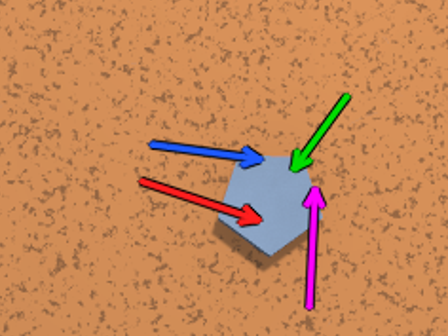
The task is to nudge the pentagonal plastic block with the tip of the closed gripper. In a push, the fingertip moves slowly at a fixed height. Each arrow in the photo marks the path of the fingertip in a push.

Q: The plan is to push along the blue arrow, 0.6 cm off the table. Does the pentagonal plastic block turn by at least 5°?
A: Yes
